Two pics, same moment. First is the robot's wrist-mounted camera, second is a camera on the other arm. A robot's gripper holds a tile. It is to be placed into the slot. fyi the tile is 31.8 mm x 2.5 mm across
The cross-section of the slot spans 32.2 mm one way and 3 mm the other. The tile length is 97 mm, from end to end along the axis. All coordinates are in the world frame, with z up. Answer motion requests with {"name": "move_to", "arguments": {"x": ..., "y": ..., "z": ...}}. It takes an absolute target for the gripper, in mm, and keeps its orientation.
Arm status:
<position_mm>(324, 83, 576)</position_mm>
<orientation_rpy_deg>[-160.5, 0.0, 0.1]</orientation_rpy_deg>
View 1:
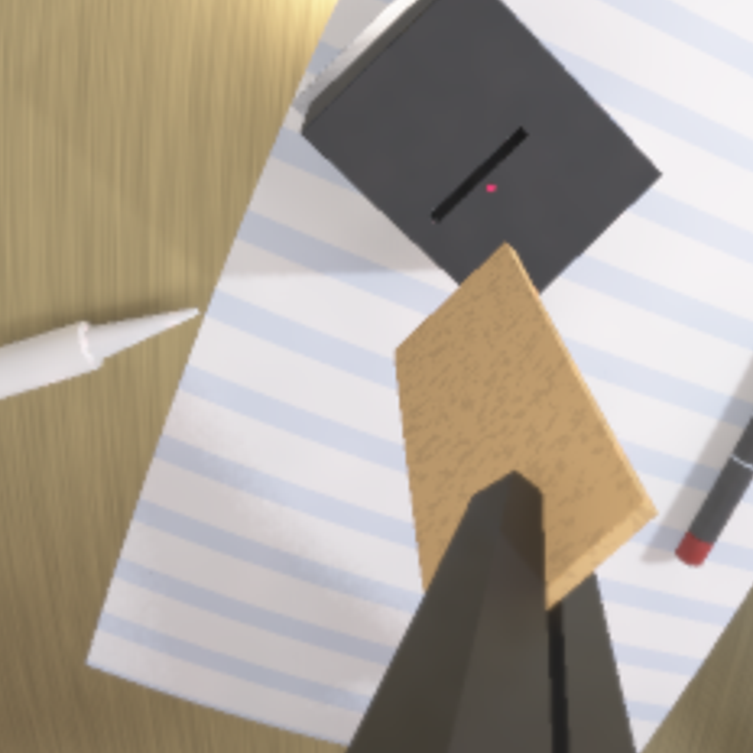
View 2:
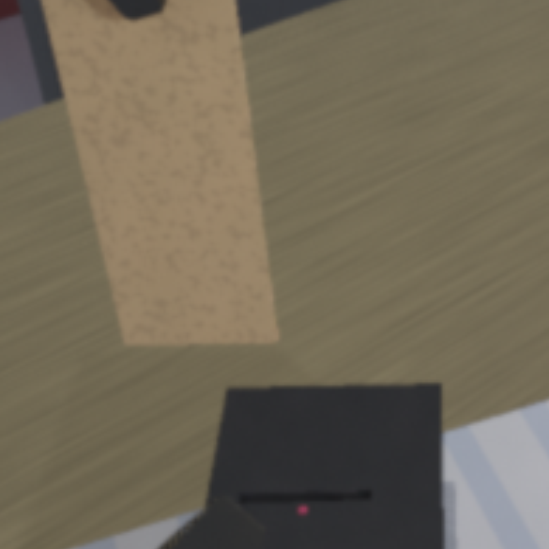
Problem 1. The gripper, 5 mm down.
{"name": "move_to", "arguments": {"x": 324, "y": 83, "z": 571}}
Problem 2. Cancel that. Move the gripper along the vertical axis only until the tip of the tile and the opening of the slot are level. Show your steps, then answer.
Now at (324, 83, 576)
Move by (0, 0, -54)
x: 324 + 0 = 324
y: 83 + 0 = 83
z: 576 - 54 = 522
So: {"name": "move_to", "arguments": {"x": 324, "y": 83, "z": 522}}
